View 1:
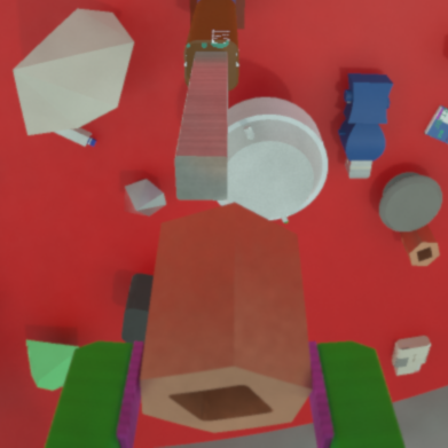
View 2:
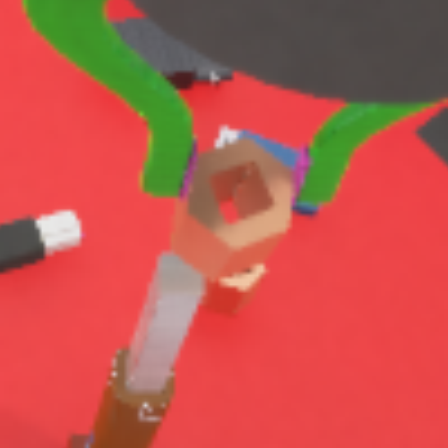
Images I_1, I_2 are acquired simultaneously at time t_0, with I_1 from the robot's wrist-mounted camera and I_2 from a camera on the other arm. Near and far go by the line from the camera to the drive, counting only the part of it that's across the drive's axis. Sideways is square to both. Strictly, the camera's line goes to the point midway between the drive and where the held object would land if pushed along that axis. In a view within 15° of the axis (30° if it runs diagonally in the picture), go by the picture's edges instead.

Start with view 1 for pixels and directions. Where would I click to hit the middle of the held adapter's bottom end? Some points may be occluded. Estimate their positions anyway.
(225, 252)

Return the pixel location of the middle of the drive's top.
(201, 178)

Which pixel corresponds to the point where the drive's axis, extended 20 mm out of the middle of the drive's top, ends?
(195, 249)

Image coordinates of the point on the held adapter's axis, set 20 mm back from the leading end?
(223, 374)

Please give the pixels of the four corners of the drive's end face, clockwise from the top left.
(174, 155), (227, 156), (227, 200), (176, 199)

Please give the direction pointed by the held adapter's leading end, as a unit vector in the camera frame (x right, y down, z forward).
[0.02, -0.58, 0.81]

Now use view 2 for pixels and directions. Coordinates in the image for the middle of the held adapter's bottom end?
(219, 230)

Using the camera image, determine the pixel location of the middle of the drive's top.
(181, 274)

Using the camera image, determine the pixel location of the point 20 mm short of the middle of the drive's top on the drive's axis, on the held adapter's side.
(196, 231)

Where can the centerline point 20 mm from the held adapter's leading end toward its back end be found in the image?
(237, 199)

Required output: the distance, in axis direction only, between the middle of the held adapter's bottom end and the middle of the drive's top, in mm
20.6 mm

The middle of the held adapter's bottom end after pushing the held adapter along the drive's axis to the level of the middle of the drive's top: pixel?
(201, 274)

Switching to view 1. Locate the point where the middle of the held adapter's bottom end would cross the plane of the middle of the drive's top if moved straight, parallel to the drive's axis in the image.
(226, 178)

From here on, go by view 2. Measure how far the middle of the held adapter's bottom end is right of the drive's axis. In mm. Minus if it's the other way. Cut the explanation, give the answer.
+4.2

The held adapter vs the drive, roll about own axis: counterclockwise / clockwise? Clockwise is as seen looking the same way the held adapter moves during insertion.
counterclockwise

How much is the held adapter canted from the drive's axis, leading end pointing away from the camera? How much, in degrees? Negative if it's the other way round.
+10.2

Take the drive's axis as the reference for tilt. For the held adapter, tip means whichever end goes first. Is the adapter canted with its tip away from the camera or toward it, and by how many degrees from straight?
Tip away from the camera, 10.2°
